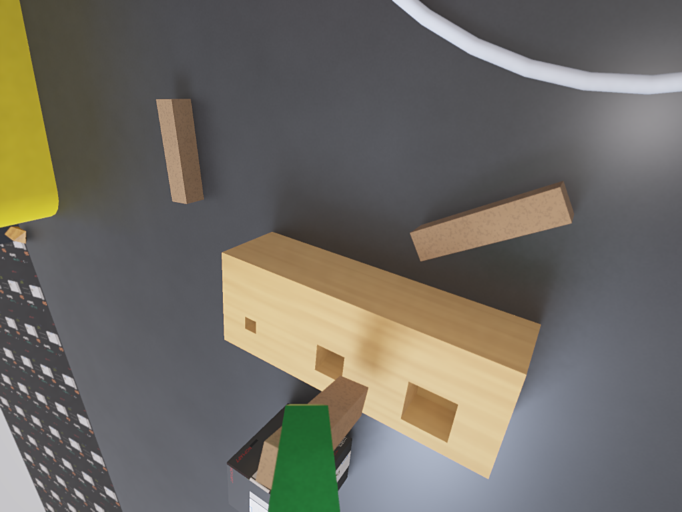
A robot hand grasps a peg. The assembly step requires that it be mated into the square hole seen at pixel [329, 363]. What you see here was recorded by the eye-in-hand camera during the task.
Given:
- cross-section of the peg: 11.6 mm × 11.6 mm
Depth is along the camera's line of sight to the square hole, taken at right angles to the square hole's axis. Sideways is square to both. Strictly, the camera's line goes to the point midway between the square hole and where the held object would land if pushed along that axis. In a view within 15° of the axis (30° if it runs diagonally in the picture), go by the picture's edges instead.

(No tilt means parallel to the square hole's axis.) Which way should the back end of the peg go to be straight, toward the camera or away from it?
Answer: Away from the camera, by 18.4°.

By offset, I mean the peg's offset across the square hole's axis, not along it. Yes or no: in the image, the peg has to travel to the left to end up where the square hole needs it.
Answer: Yes

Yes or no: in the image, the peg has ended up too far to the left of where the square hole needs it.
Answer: No
